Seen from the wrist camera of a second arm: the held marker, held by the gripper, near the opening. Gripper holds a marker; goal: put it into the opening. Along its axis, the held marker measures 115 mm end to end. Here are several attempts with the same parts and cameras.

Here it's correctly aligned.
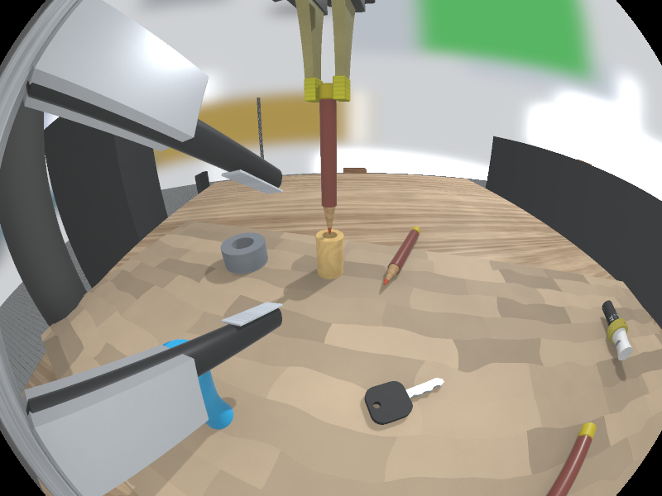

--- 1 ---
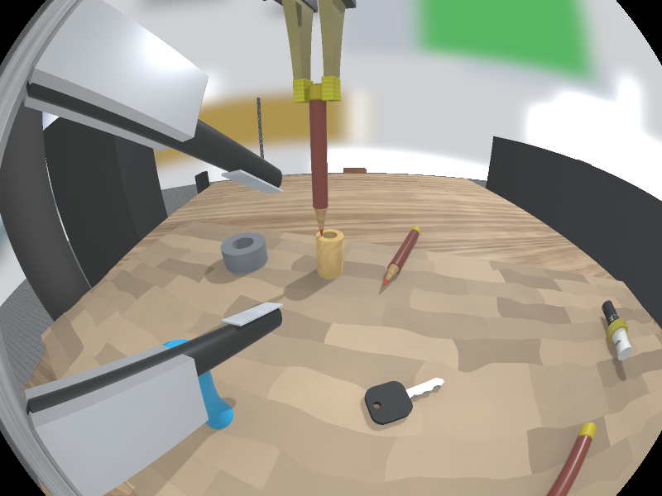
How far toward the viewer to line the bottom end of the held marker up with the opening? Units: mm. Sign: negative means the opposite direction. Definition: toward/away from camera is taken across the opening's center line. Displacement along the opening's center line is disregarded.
-1.0
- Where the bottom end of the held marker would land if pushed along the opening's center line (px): (321, 235)
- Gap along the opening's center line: 0.2 mm

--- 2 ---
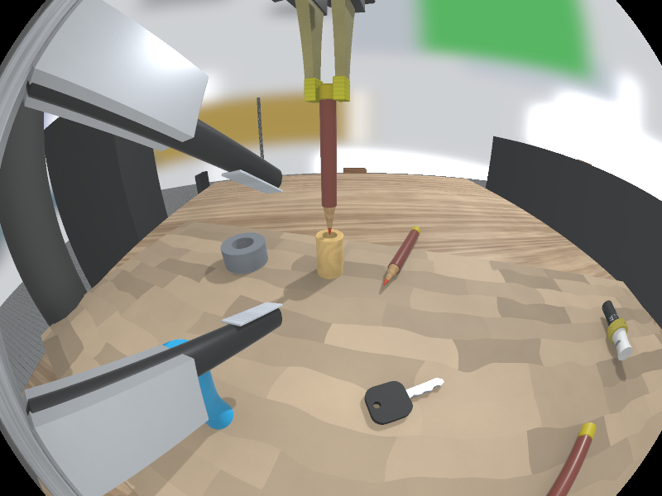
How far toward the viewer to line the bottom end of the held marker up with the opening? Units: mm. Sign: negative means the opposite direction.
+0.2
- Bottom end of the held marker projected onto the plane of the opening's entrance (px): (329, 234)
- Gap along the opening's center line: 0.5 mm

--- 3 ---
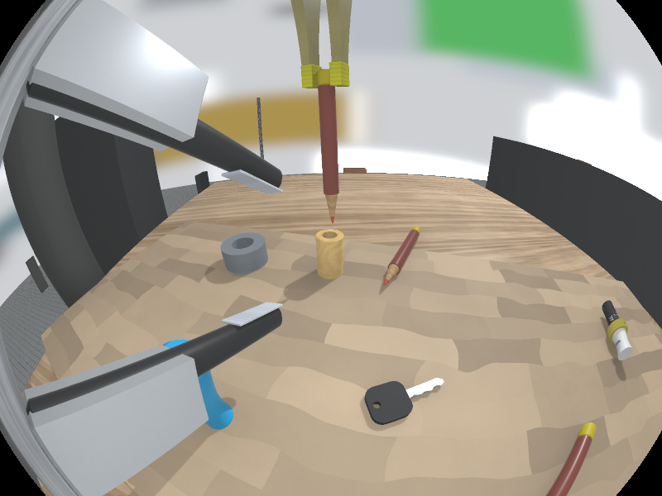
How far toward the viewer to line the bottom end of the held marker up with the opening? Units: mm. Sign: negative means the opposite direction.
-0.6
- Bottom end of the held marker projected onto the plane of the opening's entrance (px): (332, 235)
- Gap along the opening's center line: 10.7 mm

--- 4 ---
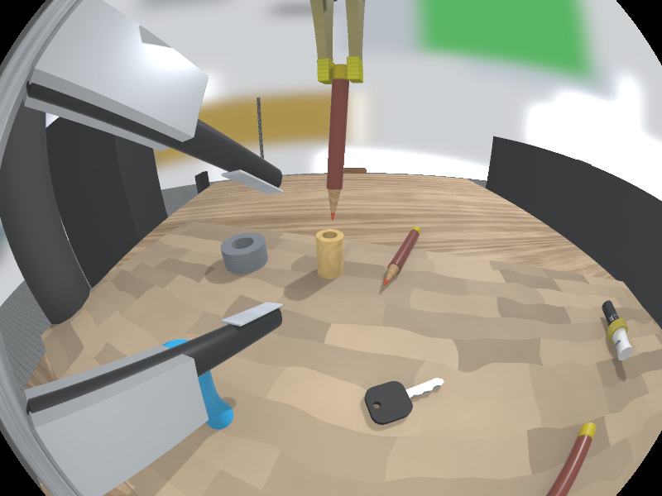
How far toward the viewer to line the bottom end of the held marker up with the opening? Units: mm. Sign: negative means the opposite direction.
-4.5
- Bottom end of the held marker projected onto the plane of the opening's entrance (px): (332, 237)
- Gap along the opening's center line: 15.1 mm

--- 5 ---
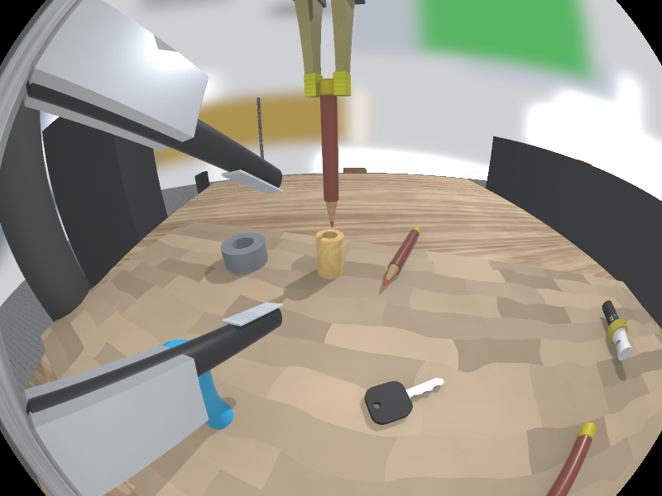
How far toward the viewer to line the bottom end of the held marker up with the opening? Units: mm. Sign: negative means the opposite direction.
+5.5
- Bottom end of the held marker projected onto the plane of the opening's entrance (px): (332, 231)
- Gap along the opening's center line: 4.1 mm

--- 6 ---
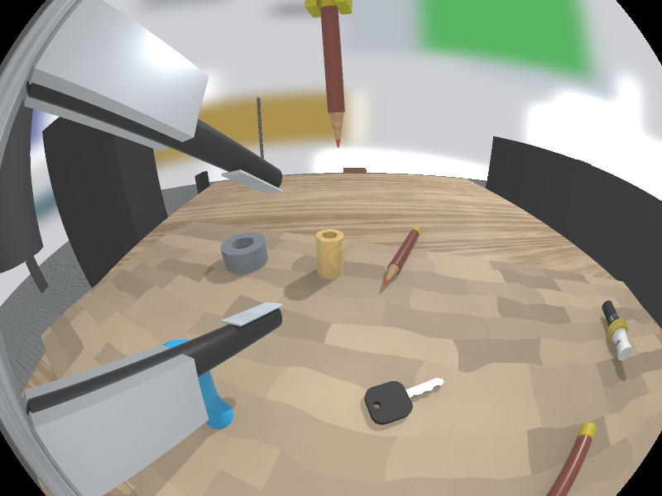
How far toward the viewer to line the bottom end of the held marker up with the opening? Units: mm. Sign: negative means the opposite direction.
-2.7
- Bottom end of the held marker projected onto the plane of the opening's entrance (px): (338, 236)
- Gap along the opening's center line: 69.5 mm

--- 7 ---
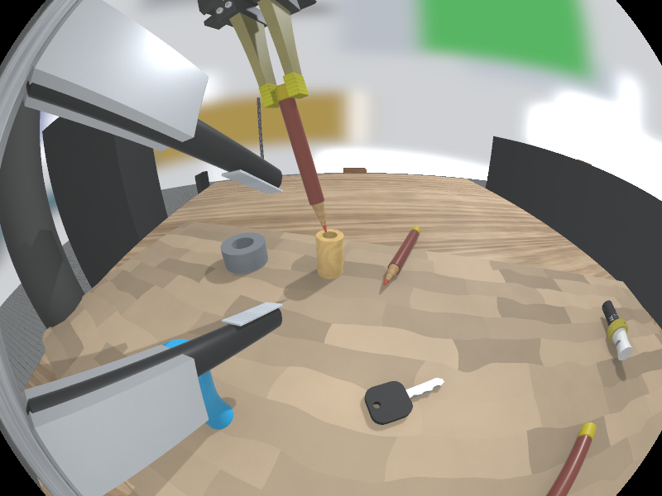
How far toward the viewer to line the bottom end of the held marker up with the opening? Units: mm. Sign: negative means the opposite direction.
-5.6
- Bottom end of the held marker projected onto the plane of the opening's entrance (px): (326, 238)
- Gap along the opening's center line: 5.4 mm
